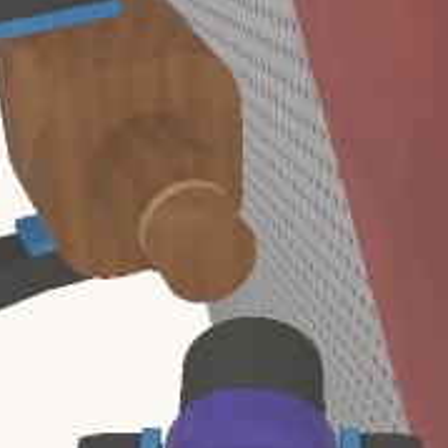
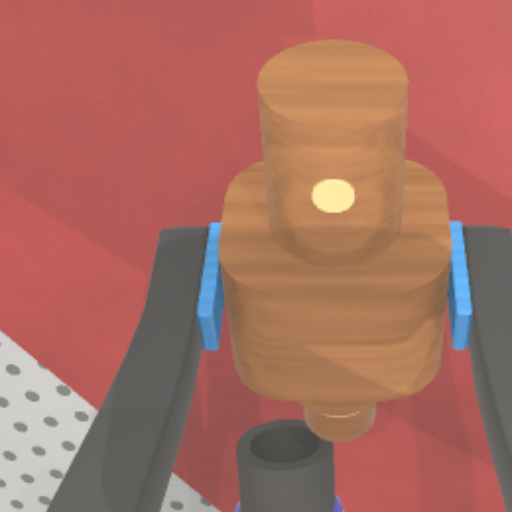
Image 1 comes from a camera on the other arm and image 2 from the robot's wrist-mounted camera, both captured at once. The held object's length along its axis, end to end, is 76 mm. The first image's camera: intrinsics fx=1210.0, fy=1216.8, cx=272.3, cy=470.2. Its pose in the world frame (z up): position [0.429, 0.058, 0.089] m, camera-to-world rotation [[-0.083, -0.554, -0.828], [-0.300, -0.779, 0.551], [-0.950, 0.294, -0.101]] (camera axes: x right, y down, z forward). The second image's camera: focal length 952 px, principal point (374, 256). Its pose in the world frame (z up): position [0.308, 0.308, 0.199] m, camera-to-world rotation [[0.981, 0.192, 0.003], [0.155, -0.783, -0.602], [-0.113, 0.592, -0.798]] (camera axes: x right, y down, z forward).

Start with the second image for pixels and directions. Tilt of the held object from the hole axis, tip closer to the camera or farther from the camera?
farther

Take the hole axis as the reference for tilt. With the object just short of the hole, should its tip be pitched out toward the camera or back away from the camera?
Out toward the camera
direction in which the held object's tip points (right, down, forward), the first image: [0.42, 0.65, -0.63]

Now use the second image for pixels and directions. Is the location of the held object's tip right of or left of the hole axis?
right

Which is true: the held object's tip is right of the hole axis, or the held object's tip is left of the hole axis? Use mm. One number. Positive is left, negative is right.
-11

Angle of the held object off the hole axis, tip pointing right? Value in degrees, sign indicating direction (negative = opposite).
+1
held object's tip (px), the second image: (340, 413)
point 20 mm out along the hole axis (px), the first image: (254, 285)
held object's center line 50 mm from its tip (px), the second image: (335, 221)
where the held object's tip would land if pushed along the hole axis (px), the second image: (341, 456)
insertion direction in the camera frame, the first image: [0.00, 0.71, -0.71]
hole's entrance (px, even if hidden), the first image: (252, 372)
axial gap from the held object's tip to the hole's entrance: 10 mm
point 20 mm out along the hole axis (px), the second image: (280, 353)
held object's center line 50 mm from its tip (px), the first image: (93, 94)
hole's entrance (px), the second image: (285, 443)
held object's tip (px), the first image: (213, 263)

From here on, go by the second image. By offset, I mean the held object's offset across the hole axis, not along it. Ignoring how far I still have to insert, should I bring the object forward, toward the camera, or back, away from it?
I should bring it back.
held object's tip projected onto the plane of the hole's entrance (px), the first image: (210, 306)
